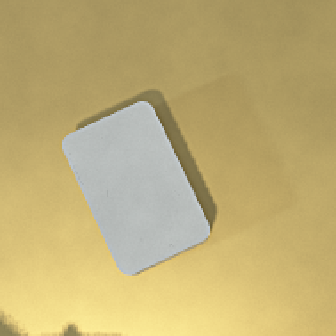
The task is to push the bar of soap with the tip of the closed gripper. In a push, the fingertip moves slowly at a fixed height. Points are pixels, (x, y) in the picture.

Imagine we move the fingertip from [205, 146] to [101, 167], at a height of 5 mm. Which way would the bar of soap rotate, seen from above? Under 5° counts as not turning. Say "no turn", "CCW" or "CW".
CCW
